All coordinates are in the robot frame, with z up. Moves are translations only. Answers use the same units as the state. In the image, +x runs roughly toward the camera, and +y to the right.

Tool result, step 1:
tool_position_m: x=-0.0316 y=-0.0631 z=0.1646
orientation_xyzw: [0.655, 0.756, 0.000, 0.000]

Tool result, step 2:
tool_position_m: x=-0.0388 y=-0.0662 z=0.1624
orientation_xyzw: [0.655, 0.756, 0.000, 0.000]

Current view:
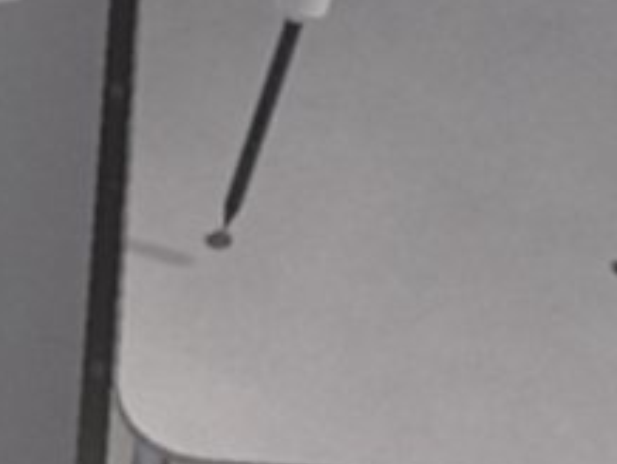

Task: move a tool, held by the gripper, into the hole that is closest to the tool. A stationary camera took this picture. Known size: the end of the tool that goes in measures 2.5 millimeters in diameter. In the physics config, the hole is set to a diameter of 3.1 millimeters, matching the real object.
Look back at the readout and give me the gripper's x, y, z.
x=-0.0388 y=-0.0662 z=0.1624
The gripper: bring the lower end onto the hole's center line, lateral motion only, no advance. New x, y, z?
x=-0.0422 y=-0.0667 z=0.1624
